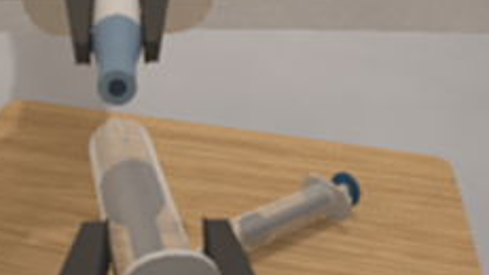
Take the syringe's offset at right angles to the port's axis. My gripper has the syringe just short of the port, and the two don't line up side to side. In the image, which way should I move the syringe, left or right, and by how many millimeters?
Right, 1.2 mm
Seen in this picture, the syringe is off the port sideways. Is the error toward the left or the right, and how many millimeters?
Toward the left, 1.2 mm
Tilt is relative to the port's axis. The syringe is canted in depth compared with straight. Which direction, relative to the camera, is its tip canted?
Away from the camera
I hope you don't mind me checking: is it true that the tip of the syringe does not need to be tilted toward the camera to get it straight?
No
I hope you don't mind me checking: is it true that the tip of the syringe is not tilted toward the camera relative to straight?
Yes
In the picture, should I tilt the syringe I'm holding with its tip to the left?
No
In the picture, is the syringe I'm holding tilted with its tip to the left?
Yes
